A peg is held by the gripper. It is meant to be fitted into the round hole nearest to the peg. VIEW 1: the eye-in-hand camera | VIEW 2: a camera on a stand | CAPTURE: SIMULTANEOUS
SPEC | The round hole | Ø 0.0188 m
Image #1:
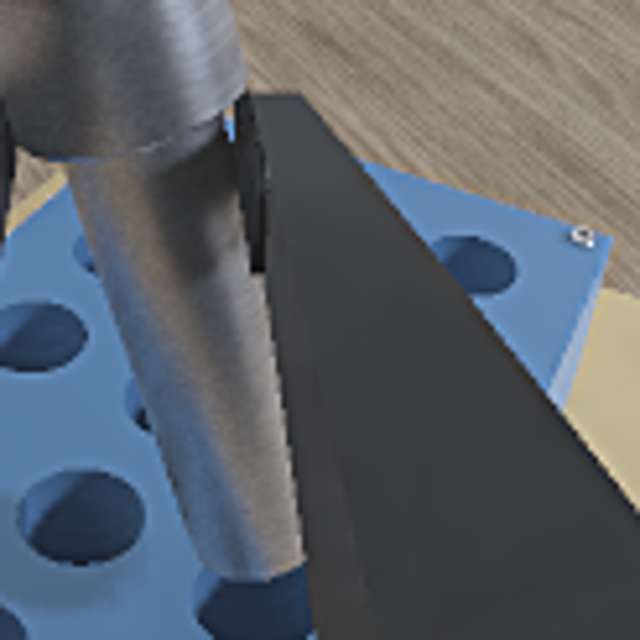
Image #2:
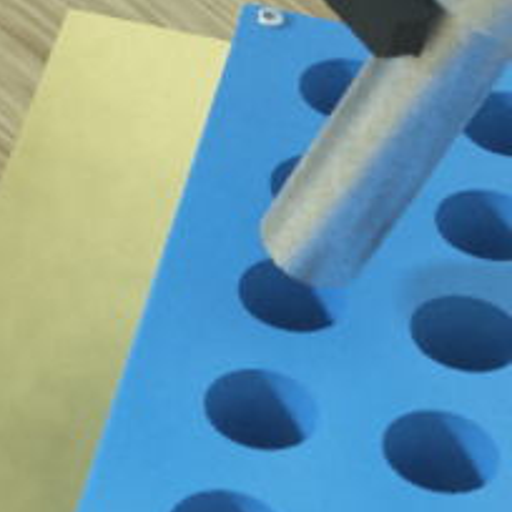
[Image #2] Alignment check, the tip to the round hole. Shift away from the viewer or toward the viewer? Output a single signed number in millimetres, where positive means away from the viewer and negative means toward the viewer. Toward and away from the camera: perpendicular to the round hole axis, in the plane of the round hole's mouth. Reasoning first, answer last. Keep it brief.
Image #2: tip at (305, 254), round hole at (293, 294)
Image #1: tip at (264, 540), round hole at (259, 597)
Let g be the gap along the axis, d the offset away from image #2's camera, and s the offset to the right in image #2
s ≈ 0.8 mm
In image #2 it looks 7.0 mm out along the axis: 0.75 g + 0.66 d = 7.0
In image #1 it looks 7.7 mm out along the axis: 0.61 g - 0.75 d + 0.25 s = 7.7
Solving: g = 10.6 mm, d = -1.4 mm
Answer: 1.4

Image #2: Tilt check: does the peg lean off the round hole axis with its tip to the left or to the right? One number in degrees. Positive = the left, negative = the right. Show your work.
Tip at (305, 254)
50 mm back along its center line: (449, 45)
If it were straight, that would be at (350, 17)
The difference has a component of 102.0 px to the right
At about 6.53 px/mm, that's 102.0 / 6.53 = 15.6 mm
Its upper end leans asin(15.6 / 50) = 18° that way, so its tip points to the left
Answer: 18
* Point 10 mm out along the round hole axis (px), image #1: (264, 552)
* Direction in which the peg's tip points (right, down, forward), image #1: [0.28, 0.89, 0.36]
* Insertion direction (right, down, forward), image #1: [0.00, 0.86, 0.51]
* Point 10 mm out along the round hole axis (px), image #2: (301, 250)
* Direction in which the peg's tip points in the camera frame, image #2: [-0.32, 0.67, 0.67]
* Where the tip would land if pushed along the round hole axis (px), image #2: (297, 300)
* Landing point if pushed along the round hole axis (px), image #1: (258, 588)

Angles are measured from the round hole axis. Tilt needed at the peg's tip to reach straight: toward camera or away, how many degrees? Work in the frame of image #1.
Away, 6°

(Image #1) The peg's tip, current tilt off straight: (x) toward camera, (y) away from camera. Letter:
x

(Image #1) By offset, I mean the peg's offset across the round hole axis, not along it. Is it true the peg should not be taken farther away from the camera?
Yes

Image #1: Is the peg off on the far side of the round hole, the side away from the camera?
Yes
